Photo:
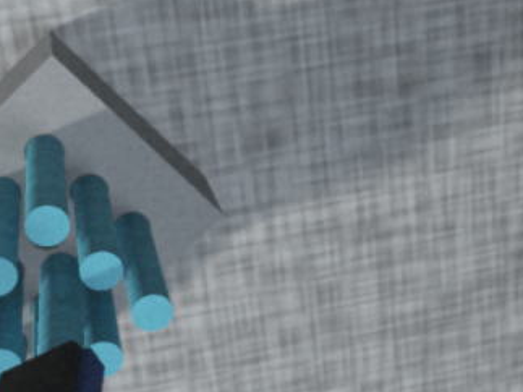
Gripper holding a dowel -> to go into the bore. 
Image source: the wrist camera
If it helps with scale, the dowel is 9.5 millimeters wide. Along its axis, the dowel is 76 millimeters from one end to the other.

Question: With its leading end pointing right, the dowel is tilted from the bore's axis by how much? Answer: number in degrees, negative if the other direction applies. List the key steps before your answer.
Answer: Leading end at (60,269)
30 mm back along its center line: (60,329)
If it were straight, that would be at (63,332)
The difference has a component of 2.6 px left
At about 4.77 px/mm, that's 2.6 / 4.77 = 0.5 mm
Its rear end leans asin(0.5 / 30) = 1° that way, so its leading end points right
Final answer: +1
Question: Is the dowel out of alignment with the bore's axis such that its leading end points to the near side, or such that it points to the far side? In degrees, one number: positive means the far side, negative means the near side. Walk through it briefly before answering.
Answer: If it were straight, the dowel would be seen about 27° from end-on
It's seen about 25° from end-on
Its rear end leans 27 - 25 = 2° to the near side, so its leading end points to the far side
Final answer: +2
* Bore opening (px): (47,232)
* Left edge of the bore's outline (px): (28,233)
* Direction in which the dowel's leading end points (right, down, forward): [-0.19, -0.33, 0.93]
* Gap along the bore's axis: 25.9 mm
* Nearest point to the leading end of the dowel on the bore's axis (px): (49,276)
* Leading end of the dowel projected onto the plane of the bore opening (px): (57,226)
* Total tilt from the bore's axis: 2°
